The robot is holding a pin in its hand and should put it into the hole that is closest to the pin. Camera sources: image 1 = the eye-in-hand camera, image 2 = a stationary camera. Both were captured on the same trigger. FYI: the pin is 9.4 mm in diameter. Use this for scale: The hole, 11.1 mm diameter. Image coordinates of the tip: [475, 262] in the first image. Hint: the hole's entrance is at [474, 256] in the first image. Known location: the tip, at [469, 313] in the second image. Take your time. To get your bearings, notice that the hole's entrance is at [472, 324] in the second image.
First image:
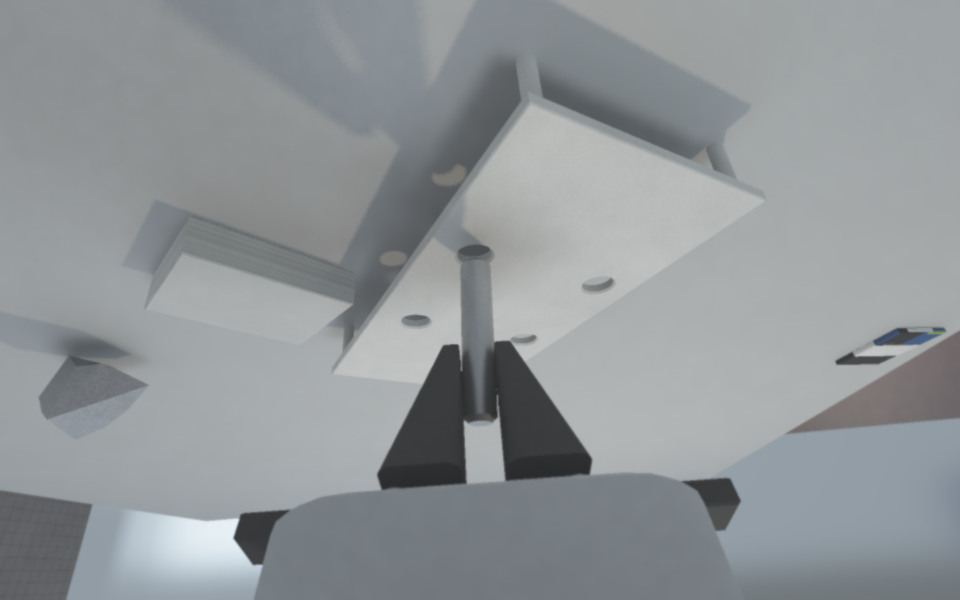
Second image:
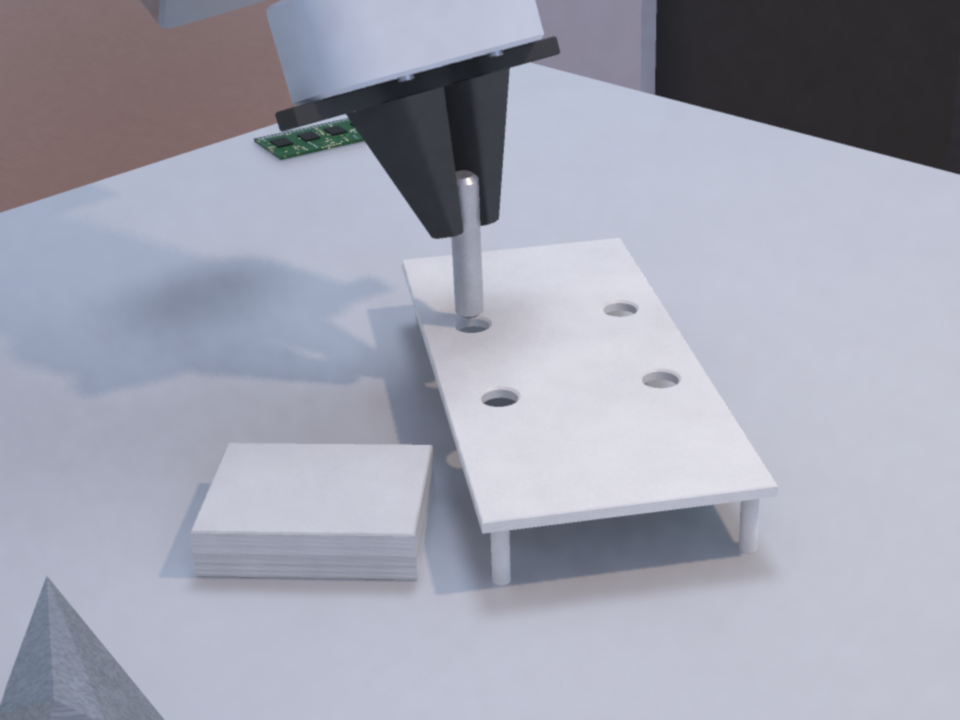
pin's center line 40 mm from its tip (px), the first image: [479, 389]
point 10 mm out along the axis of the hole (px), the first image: [476, 283]
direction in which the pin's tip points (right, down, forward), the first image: [-0.03, -0.90, 0.44]
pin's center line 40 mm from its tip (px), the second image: [464, 201]
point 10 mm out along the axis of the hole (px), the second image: [471, 296]
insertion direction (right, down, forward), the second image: [0.04, 0.88, 0.47]
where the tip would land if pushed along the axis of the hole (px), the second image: [470, 322]
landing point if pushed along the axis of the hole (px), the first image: [474, 253]
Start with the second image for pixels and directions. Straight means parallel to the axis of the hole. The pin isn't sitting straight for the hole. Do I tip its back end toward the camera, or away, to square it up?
Away
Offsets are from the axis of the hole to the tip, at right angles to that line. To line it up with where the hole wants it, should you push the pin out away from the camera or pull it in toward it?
Pull in
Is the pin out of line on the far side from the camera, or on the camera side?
On the far side from the camera, 1.0 mm.
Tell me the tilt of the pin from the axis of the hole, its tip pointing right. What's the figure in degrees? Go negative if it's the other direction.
0
